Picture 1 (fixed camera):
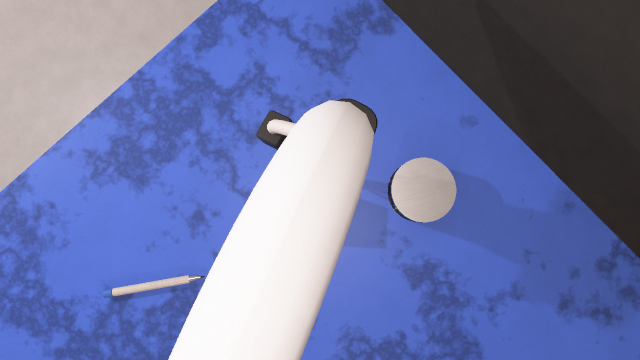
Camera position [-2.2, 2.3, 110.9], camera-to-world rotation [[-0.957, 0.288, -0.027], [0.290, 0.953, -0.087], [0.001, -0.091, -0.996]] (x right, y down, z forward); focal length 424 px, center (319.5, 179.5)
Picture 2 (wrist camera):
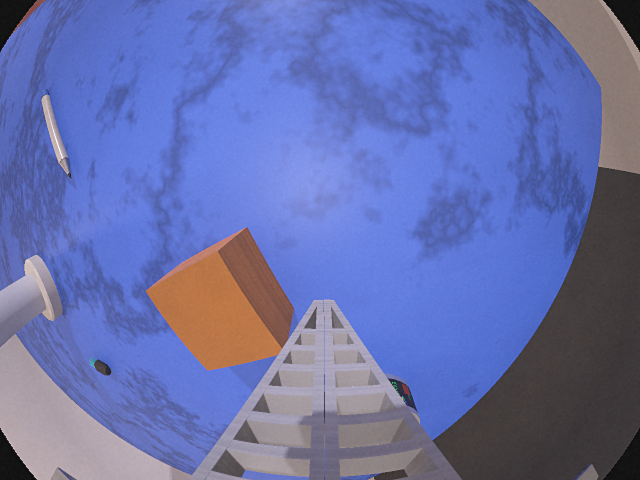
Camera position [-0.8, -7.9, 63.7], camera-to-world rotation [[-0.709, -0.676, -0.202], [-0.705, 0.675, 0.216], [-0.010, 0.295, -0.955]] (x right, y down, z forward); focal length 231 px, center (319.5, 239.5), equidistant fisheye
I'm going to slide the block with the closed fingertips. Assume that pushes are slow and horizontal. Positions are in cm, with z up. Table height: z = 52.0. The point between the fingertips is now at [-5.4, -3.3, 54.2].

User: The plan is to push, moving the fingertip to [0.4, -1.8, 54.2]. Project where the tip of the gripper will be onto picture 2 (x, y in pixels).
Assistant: [214, 249]

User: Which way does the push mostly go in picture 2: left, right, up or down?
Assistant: left

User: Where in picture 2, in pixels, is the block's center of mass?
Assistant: [223, 302]

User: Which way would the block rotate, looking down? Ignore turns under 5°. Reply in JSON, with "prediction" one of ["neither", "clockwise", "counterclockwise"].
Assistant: {"prediction": "counterclockwise"}

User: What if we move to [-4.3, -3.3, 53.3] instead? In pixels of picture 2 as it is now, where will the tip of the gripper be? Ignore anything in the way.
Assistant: [308, 286]

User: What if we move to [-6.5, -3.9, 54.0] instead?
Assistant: [347, 312]

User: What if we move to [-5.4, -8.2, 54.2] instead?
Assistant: [401, 241]
